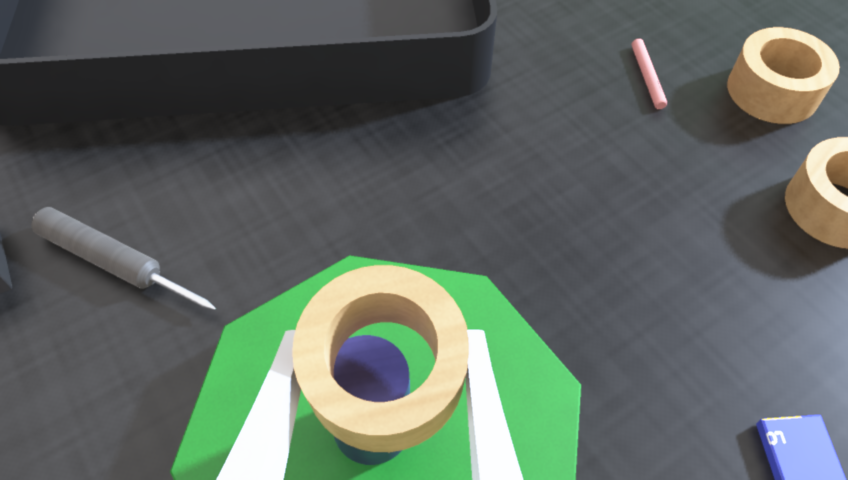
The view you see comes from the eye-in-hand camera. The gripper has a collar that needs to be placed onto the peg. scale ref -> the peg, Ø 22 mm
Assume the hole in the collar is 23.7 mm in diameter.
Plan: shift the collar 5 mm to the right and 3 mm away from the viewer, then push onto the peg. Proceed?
No. That move goes the wrong way. Swing the collar's back end 7 degrees away from the viewer, pivoting on its leading end. Shift the collar 5 mm to the left and 3 mm away from the viewer. Then guide it straight on.
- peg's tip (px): (364, 376)
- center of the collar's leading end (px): (385, 370)
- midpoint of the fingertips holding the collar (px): (385, 341)
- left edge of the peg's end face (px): (318, 382)
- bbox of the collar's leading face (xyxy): [305, 297, 464, 451]
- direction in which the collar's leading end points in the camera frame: [-0.01, 0.45, 0.89]
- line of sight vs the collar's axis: 17 degrees
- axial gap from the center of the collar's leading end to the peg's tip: 9 mm
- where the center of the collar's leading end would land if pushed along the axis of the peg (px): (386, 385)
